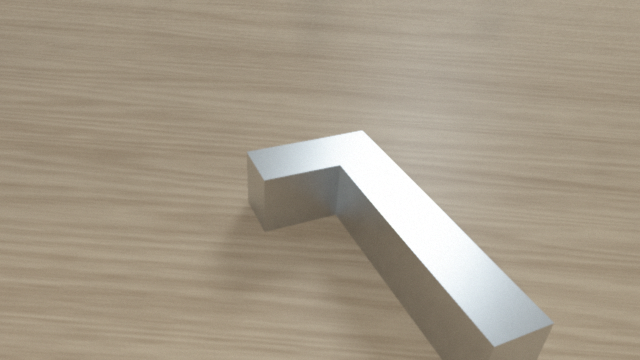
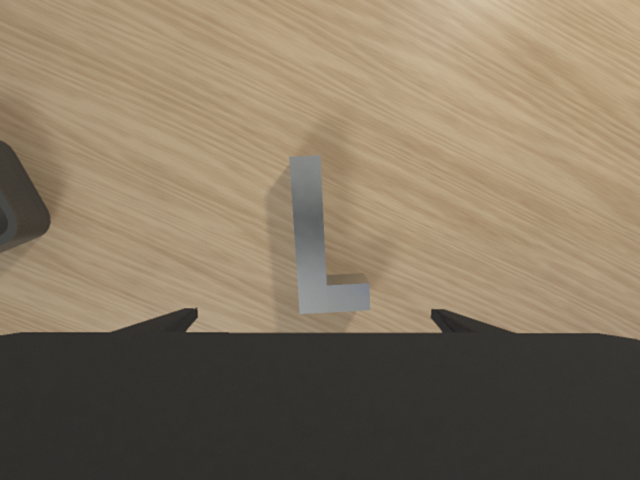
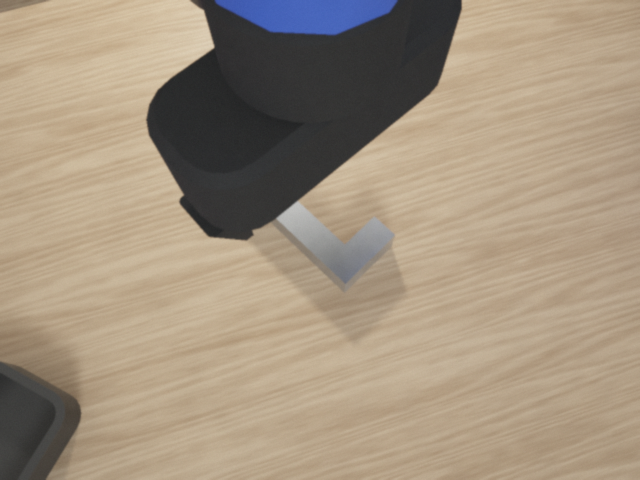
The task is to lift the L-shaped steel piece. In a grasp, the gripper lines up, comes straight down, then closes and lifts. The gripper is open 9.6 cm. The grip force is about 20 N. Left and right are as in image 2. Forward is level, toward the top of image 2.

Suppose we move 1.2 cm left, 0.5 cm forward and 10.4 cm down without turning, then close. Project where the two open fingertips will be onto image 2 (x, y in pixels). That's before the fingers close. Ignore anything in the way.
[236, 246] and [361, 247]

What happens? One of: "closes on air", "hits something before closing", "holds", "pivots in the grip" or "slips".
holds

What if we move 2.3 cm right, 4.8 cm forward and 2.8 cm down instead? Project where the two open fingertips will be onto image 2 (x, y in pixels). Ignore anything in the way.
[262, 191] and [463, 193]

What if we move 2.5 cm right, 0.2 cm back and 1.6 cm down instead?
[265, 301] and [469, 302]

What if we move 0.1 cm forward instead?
[197, 310] and [430, 310]

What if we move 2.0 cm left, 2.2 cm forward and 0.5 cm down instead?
[150, 257] and [382, 259]
